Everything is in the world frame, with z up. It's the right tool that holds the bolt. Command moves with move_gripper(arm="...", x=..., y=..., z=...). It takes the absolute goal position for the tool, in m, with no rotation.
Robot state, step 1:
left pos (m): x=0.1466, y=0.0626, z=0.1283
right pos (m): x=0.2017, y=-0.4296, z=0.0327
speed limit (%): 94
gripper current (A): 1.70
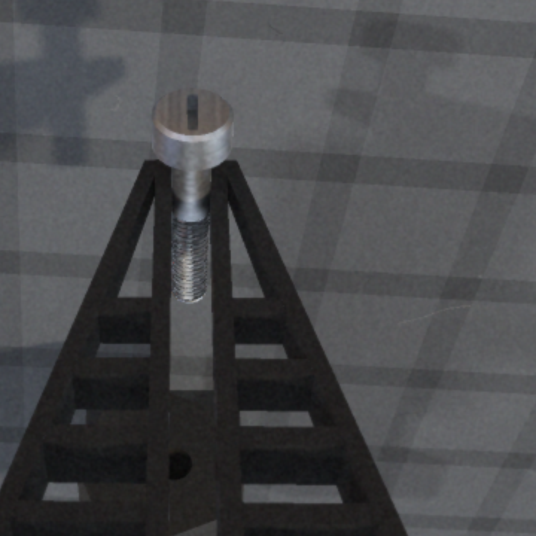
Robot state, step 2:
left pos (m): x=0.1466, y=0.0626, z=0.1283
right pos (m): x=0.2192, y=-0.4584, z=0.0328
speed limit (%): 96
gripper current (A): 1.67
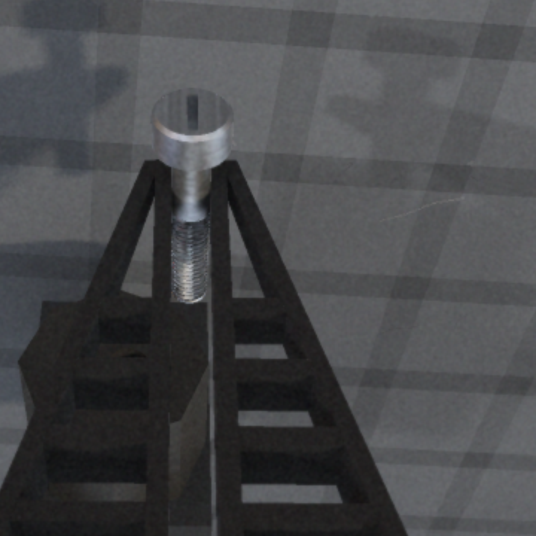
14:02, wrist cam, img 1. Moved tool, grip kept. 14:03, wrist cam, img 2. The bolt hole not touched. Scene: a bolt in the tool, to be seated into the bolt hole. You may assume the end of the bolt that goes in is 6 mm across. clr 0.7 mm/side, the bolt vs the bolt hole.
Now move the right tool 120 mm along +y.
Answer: move_gripper(arm="right", x=0.2192, y=-0.3384, z=0.0328)
